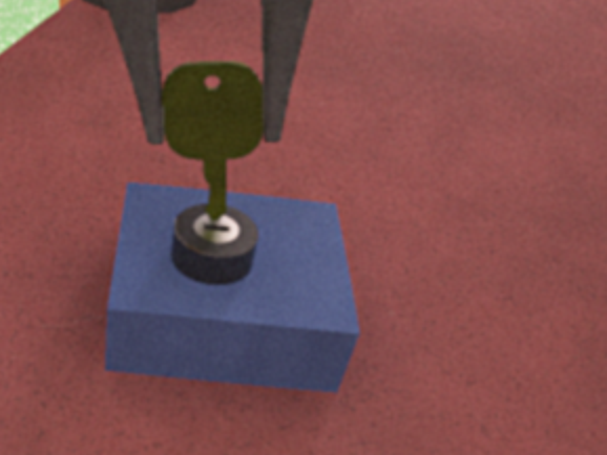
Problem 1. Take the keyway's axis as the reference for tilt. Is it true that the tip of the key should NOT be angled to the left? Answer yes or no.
no
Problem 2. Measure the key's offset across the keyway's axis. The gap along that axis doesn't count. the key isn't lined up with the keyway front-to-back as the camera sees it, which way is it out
back, away from the camera
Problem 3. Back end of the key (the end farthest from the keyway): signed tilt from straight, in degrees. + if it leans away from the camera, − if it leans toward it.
12°
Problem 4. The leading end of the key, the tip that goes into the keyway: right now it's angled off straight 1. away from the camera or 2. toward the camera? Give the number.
2
